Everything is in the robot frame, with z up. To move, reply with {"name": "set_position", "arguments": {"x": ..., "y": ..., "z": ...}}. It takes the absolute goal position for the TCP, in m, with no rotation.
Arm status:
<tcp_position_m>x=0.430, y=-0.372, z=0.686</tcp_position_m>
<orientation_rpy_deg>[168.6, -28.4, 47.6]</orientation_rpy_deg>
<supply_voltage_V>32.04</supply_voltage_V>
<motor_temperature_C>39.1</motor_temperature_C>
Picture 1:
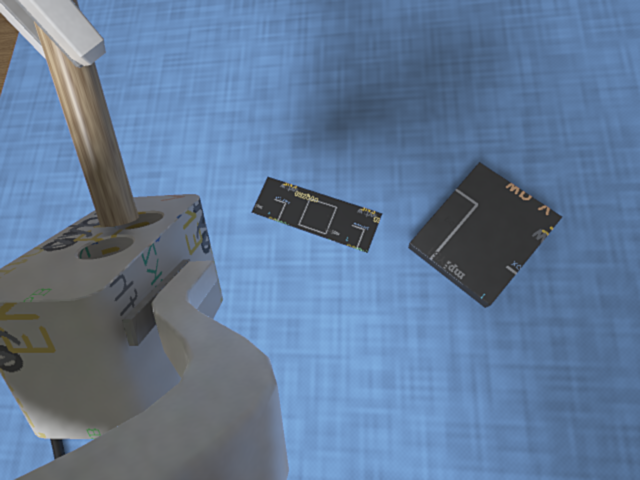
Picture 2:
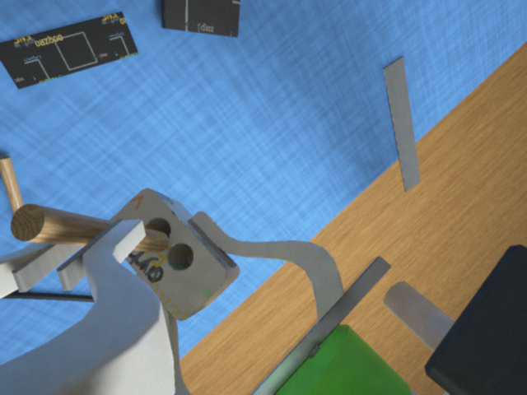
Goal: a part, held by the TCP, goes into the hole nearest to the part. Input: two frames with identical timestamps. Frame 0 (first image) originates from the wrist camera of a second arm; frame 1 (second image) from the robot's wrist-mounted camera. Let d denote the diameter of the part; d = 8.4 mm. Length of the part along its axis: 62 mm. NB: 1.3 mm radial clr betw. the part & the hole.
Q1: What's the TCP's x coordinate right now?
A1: 0.430 m
